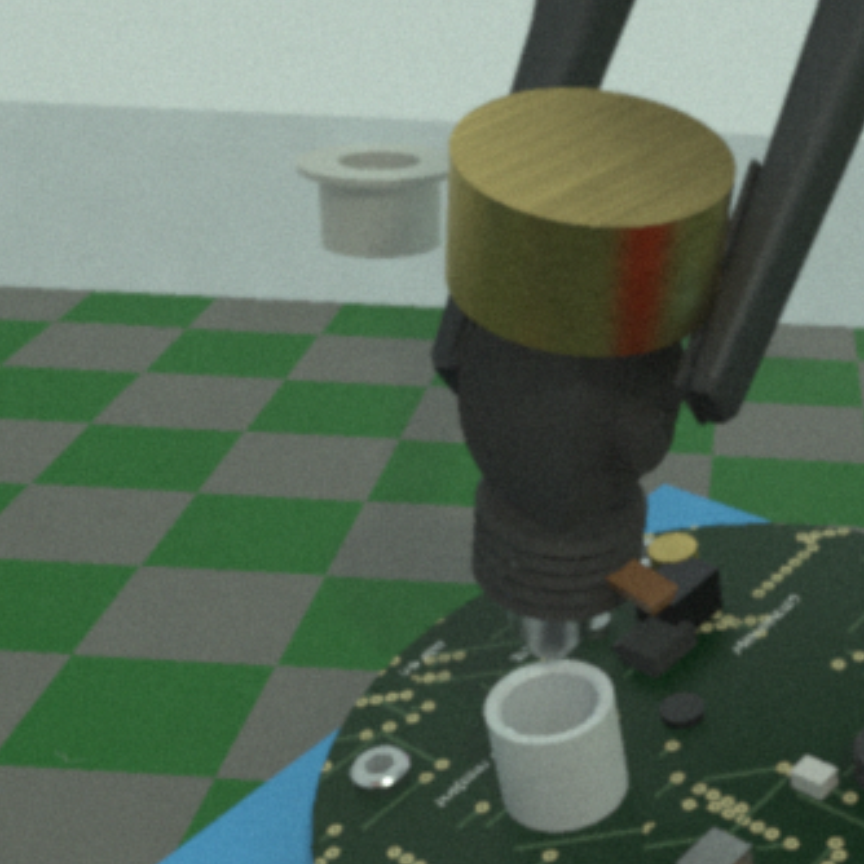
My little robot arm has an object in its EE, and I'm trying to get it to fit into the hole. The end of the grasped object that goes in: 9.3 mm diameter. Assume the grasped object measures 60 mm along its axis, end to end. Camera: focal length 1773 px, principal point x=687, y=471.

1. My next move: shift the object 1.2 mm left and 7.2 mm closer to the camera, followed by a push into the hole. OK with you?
Not yet. Swing the object's tail end 11° left and 8° farther from the camera, pivoting on its tip. Then make that move, and slide it straight in.

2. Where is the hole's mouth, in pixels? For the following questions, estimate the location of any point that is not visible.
x=549, y=700

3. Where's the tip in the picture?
x=549, y=642

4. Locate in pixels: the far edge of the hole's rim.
x=543, y=670

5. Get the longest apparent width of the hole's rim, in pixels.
99

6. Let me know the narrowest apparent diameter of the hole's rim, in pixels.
62

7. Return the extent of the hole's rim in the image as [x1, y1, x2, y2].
[500, 669, 598, 733]

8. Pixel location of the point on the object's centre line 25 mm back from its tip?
x=565, y=462

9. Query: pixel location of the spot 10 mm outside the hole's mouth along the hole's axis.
x=534, y=626

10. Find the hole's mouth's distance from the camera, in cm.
19.1 cm

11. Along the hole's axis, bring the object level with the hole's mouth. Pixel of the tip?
x=552, y=658

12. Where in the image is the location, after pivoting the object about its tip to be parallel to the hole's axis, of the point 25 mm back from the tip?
x=512, y=449
